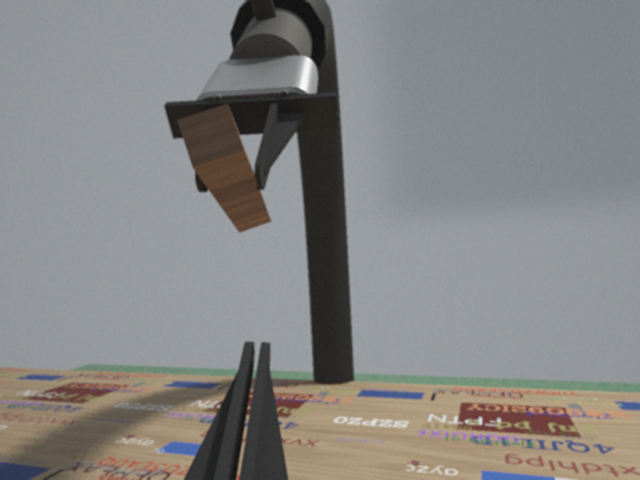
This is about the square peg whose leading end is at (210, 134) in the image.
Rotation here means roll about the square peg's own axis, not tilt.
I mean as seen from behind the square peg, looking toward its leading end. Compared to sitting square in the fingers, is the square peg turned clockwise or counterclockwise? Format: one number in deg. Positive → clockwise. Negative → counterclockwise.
19

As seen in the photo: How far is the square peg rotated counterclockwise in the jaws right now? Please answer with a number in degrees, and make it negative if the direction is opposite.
19

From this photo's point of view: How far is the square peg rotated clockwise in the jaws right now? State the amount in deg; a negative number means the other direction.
-19

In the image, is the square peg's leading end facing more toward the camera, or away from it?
Toward
